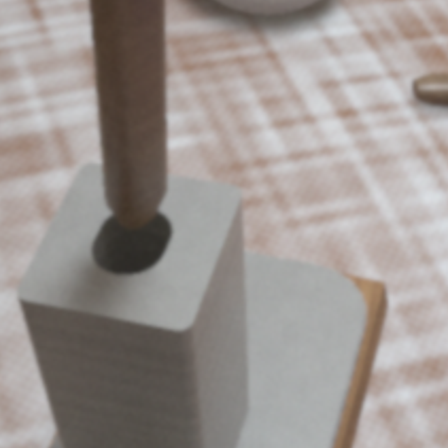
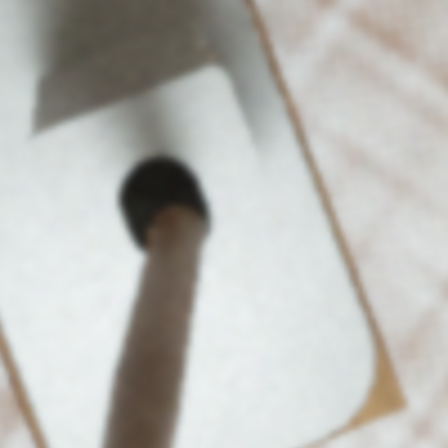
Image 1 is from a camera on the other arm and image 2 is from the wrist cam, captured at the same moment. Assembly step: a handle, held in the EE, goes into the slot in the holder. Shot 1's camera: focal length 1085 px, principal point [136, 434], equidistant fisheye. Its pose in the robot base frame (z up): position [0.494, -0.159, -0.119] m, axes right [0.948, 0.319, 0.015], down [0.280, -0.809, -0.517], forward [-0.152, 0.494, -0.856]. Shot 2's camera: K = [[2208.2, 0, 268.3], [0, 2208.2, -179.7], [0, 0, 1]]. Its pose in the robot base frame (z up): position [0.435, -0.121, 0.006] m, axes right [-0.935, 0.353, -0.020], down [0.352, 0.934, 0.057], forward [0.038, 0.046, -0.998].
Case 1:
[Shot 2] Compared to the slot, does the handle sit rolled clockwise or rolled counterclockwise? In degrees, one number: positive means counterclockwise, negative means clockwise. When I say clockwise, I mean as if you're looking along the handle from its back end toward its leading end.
-28
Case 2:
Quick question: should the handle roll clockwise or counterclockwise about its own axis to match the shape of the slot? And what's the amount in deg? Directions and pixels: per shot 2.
28° counterclockwise
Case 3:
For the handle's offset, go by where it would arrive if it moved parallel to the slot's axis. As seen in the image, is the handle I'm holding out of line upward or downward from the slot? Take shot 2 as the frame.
downward
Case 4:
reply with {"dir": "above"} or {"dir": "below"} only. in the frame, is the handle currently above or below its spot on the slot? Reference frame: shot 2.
{"dir": "below"}
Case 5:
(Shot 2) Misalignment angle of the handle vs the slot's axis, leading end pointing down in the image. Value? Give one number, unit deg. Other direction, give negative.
0
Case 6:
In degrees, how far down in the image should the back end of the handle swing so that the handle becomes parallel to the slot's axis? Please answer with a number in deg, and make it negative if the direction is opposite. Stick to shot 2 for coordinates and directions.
0
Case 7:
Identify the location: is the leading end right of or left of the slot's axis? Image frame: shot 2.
right
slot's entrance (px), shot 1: [132, 239]
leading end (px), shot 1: [137, 215]
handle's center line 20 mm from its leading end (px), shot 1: [131, 92]
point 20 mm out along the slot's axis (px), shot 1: [112, 111]
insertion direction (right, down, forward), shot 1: [0.10, 0.55, 0.83]
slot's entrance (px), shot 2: [164, 209]
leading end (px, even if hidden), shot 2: [178, 238]
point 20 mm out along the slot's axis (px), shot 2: [175, 250]
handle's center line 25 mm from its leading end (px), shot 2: [166, 294]
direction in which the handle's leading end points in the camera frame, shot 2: [0.00, -0.01, 1.00]
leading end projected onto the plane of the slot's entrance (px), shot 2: [177, 236]
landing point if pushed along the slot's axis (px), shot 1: [138, 221]
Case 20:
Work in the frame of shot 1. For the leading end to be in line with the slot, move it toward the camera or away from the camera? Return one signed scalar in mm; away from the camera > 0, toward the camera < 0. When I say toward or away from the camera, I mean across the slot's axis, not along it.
-3
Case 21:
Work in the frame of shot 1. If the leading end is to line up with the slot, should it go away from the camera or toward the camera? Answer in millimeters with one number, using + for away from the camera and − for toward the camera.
-3
